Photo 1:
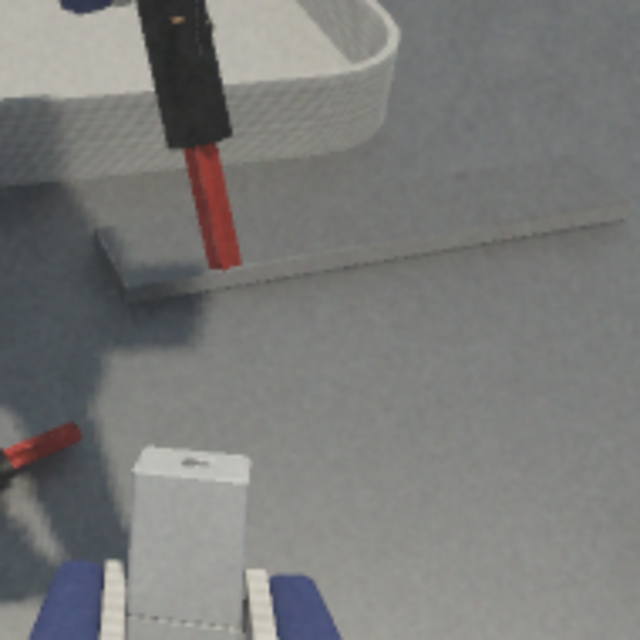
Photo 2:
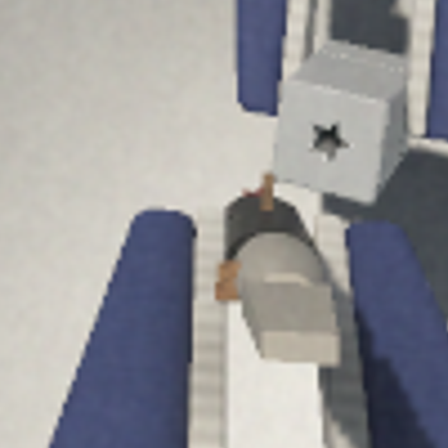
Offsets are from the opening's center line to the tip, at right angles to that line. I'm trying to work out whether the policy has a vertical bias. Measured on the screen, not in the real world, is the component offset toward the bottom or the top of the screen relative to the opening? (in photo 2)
Bottom

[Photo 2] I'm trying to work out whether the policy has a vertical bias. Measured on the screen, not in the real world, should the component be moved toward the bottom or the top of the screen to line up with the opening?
Top

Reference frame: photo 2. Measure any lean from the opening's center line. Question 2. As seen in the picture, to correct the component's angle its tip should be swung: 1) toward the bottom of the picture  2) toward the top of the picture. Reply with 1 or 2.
2

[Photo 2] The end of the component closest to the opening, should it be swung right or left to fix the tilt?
It should be swung right.

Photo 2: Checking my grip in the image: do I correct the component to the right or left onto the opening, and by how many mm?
Right, 3 mm

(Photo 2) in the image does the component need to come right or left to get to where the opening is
right

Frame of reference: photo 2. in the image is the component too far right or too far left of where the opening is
too far left
